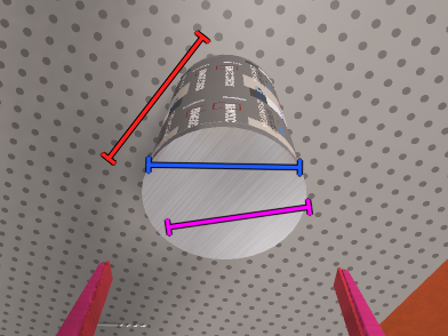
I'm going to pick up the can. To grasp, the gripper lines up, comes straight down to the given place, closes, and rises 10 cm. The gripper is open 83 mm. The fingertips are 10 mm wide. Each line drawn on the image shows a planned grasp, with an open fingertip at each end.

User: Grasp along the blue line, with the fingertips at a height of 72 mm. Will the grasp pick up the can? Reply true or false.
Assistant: true
